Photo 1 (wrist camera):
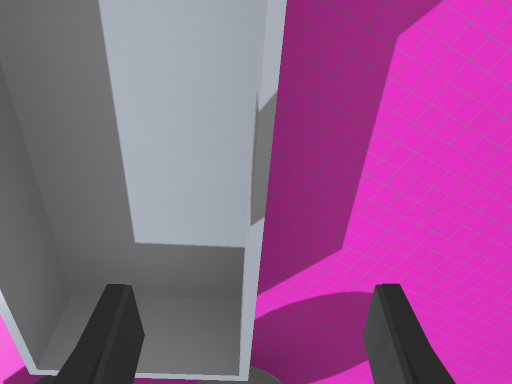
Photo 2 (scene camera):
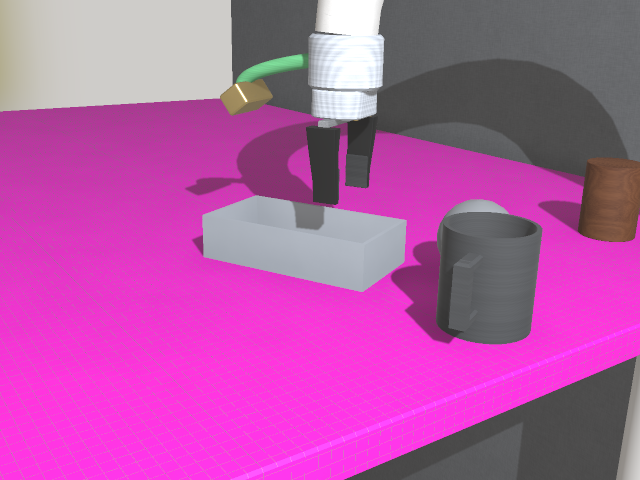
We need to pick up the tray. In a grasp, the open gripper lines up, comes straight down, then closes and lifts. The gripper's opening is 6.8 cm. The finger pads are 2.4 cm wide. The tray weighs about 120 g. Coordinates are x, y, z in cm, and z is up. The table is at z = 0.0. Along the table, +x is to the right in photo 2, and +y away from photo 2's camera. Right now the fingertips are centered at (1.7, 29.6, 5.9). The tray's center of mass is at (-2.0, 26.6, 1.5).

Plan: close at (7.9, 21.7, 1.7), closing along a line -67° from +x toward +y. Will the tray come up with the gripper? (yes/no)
no
